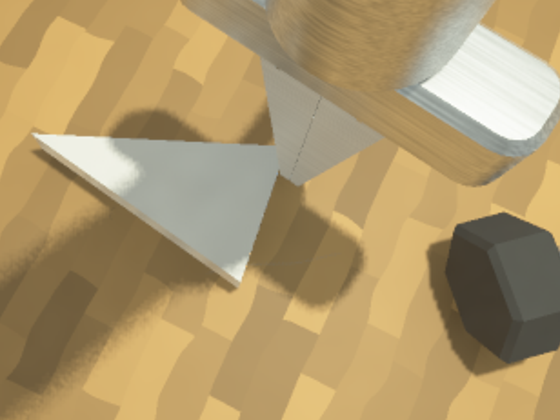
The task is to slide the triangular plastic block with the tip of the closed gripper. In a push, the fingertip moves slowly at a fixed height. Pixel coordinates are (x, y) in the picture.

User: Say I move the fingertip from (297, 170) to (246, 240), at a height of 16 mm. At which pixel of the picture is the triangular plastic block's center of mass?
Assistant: (185, 191)

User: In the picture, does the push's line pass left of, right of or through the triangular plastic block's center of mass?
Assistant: Right of it

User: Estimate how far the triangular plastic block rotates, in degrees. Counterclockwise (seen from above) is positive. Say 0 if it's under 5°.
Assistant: -10
